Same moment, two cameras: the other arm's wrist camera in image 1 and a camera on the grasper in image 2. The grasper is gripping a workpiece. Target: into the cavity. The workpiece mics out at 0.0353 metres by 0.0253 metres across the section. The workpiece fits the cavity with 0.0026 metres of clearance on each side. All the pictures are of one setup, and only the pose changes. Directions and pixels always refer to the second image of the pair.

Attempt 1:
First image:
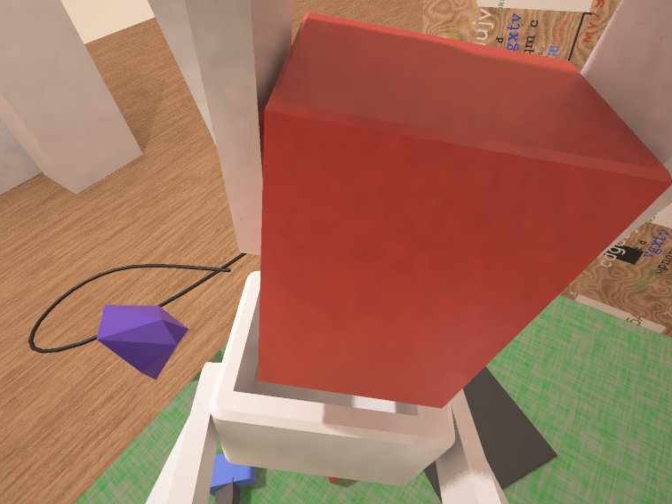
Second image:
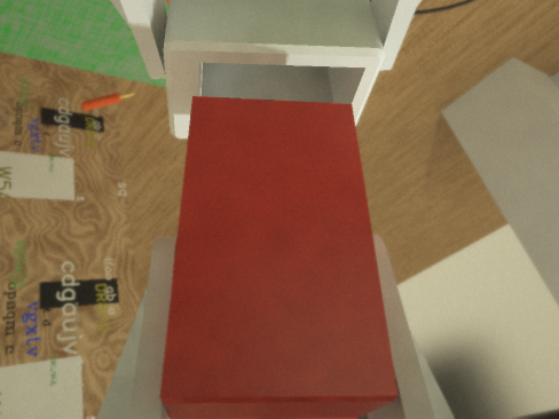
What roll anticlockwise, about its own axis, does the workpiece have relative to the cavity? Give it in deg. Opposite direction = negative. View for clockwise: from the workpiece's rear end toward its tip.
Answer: 0
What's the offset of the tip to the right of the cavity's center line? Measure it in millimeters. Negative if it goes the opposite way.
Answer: -2.8
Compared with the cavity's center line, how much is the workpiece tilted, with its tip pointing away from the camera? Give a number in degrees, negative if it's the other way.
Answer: 0
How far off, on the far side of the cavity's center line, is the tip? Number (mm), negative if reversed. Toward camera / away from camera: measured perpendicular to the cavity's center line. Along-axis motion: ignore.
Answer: -5.6
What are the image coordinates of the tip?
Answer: [267, 130]

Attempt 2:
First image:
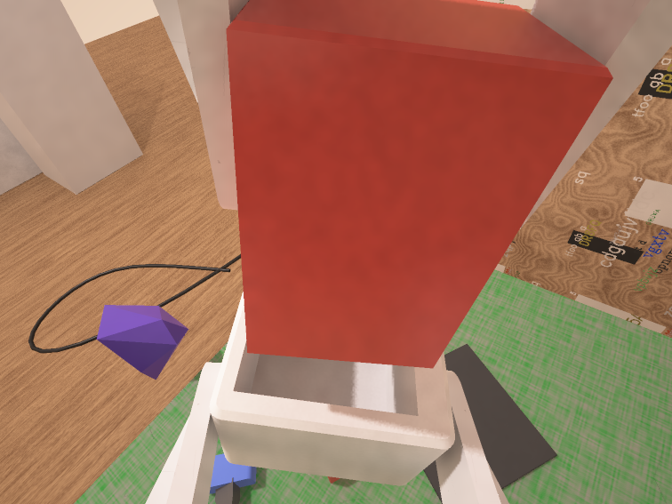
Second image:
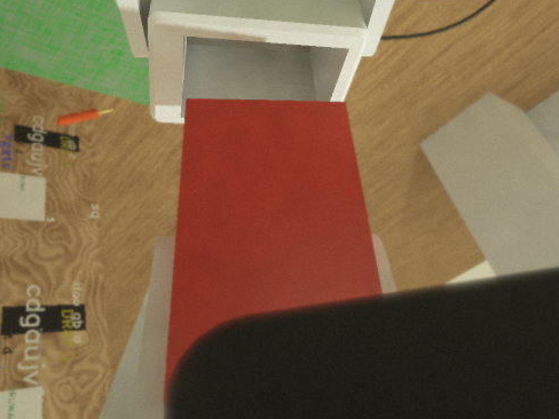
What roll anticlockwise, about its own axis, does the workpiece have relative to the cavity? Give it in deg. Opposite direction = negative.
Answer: 3
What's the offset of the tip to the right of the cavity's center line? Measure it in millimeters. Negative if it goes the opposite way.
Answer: -0.1
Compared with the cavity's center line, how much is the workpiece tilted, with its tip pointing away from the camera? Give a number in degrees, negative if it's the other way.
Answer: -3
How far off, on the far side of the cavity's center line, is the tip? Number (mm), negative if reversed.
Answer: -0.8
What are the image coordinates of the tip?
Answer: [262, 130]

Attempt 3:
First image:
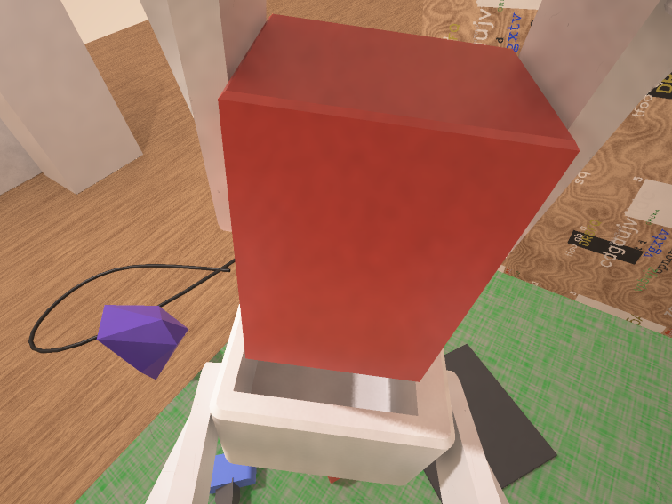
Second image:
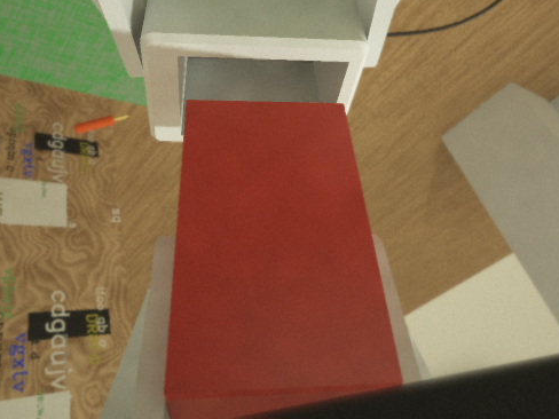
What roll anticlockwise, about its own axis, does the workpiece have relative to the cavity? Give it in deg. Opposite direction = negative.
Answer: 0
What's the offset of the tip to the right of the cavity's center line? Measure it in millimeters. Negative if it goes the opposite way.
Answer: 0.0
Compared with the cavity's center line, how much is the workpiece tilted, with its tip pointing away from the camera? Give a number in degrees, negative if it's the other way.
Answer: 0
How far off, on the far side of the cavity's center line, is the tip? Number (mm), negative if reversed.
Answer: 0.0
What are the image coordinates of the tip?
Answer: [261, 133]

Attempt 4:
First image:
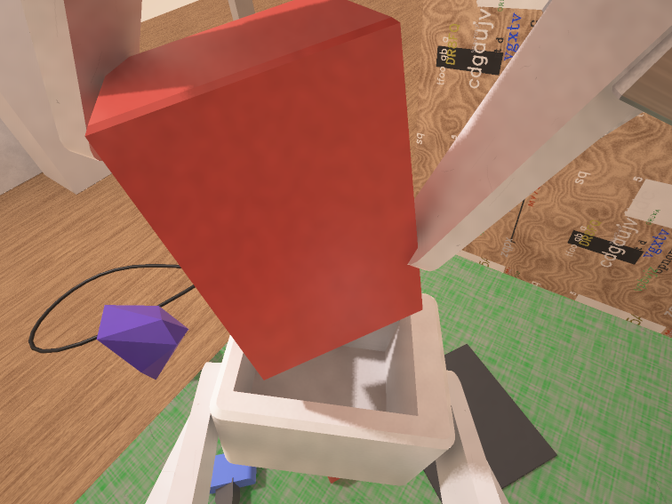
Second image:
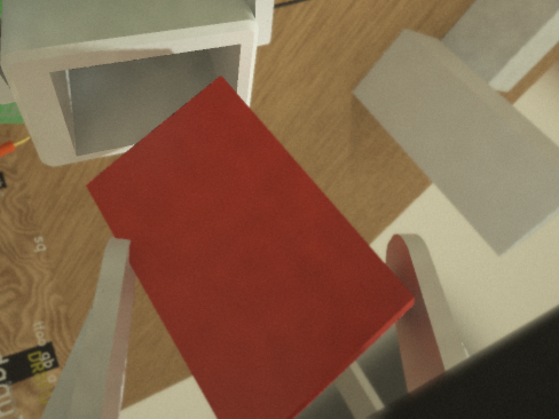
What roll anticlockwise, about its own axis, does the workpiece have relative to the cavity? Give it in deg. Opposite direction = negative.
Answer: 25
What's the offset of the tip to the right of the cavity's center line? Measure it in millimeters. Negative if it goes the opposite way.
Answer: 2.7
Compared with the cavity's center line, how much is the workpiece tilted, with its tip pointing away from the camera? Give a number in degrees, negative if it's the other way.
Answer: -3
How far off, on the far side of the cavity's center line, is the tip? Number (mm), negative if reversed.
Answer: 3.5
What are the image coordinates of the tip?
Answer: [177, 146]
